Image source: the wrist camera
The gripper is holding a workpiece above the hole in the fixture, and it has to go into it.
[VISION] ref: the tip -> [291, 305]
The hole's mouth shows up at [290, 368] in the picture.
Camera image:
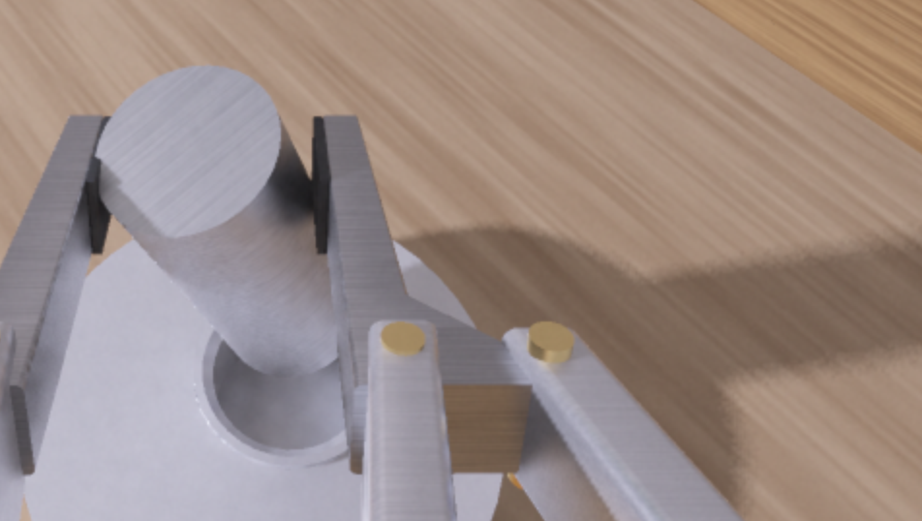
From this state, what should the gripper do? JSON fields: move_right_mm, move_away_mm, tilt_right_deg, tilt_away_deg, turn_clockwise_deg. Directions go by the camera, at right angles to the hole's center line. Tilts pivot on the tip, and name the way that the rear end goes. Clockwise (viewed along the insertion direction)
{"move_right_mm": 0.4, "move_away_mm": -5.5, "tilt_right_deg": 15, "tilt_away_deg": 8, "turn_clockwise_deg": 0}

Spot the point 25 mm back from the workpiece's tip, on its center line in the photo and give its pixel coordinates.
[255, 250]

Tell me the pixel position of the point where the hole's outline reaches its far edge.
[294, 298]

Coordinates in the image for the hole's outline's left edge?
[213, 363]

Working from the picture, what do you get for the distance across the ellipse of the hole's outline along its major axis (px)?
156

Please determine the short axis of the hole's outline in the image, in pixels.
146

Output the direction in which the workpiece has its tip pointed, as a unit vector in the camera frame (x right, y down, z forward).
[0.25, 0.54, 0.80]

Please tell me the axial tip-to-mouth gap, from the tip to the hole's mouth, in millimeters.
14.5

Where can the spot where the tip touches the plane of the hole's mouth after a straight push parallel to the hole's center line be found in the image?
[289, 341]
